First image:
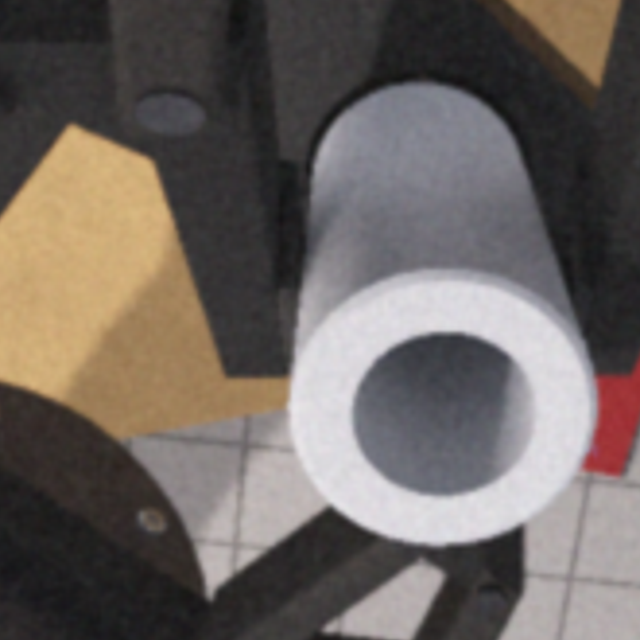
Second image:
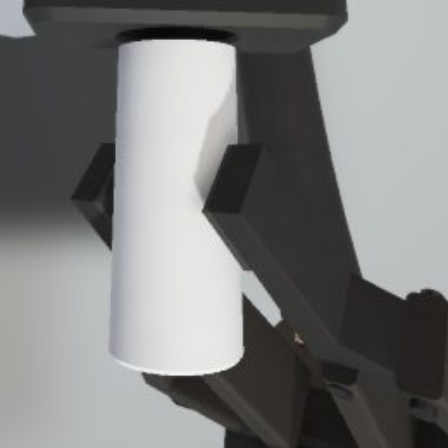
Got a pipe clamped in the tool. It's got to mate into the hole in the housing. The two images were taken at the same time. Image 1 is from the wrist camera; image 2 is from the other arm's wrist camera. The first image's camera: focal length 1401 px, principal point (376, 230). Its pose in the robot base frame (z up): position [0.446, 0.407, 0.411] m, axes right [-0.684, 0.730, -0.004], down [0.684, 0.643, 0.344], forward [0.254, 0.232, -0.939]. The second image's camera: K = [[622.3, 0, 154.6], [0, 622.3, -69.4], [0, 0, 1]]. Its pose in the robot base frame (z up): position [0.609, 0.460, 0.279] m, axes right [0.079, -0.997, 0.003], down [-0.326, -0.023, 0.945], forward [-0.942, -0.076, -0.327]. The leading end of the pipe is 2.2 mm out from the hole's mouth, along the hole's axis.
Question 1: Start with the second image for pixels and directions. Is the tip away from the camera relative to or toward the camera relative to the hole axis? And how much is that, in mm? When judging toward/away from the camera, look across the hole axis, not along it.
0.0 mm
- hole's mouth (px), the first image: (417, 180)
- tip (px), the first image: (418, 186)
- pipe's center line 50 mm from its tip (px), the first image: (441, 390)
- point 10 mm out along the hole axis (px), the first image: (420, 210)
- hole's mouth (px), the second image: (176, 38)
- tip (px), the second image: (176, 48)
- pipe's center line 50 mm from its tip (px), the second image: (175, 326)
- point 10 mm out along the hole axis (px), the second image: (176, 87)
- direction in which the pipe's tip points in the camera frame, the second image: [0.01, -0.94, 0.33]
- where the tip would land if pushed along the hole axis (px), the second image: (176, 38)
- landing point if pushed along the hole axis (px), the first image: (417, 180)

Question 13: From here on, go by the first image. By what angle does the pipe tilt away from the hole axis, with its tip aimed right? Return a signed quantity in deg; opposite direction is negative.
0

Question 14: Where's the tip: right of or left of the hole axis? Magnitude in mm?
0.0 mm
